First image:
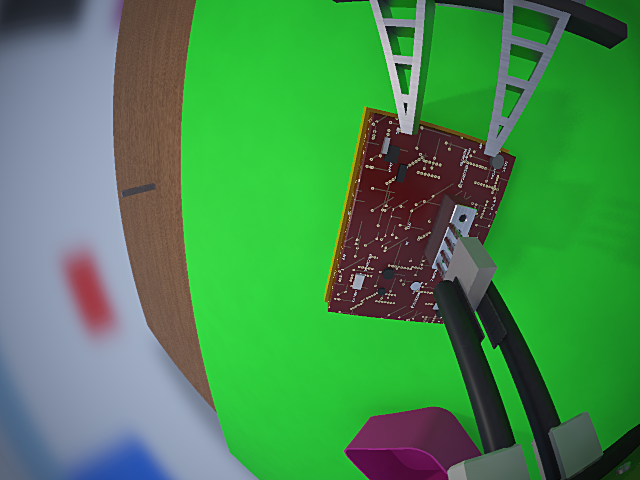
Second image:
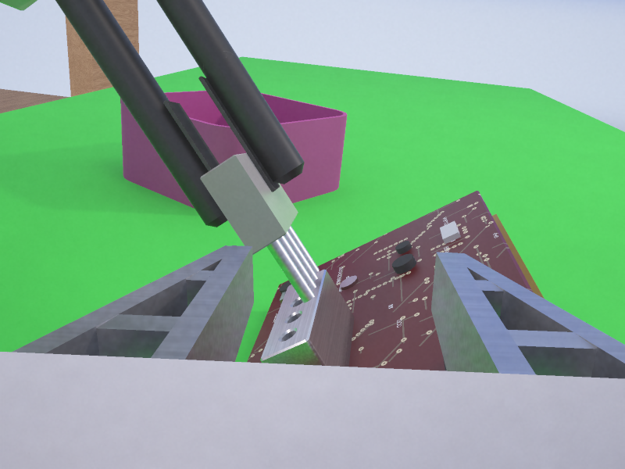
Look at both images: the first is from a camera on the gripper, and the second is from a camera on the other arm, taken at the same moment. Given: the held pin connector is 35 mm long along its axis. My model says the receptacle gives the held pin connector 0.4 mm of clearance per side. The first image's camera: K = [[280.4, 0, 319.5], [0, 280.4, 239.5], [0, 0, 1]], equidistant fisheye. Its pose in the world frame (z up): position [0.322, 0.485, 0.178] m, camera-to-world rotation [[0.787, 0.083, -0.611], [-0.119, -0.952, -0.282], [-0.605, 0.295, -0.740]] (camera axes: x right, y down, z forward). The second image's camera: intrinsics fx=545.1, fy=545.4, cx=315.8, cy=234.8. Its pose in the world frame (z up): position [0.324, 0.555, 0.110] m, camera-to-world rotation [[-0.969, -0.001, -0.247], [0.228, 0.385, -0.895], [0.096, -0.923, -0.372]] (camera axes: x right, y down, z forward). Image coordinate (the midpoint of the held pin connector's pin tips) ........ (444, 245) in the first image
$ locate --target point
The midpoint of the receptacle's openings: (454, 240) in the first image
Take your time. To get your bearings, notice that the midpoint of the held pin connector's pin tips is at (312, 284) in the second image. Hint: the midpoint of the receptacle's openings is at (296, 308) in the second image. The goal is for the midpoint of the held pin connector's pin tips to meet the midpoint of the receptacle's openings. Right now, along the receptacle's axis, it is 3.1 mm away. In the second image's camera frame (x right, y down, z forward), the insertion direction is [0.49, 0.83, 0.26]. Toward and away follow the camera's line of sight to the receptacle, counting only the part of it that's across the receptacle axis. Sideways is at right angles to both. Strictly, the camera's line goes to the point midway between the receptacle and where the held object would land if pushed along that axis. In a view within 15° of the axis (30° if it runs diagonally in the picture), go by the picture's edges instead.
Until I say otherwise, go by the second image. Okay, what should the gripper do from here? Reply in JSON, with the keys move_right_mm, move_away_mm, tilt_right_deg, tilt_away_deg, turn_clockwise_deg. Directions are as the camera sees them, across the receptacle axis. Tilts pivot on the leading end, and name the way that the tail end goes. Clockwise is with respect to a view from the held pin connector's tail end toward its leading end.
{"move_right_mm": -6.5, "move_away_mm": 0.0, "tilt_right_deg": 1, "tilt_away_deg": -8, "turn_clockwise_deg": 9}
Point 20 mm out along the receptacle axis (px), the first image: (470, 262)
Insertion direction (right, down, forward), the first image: [0.04, -0.48, 0.88]
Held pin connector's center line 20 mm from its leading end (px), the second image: (267, 216)
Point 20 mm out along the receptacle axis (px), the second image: (253, 241)
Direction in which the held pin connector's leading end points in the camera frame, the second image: [0.54, 0.84, 0.12]
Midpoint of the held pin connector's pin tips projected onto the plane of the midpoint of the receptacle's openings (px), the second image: (318, 294)
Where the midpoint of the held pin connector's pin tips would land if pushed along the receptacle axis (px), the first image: (442, 242)
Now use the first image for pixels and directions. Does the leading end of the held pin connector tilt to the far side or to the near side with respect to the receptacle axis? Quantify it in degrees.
7 degrees to the near side
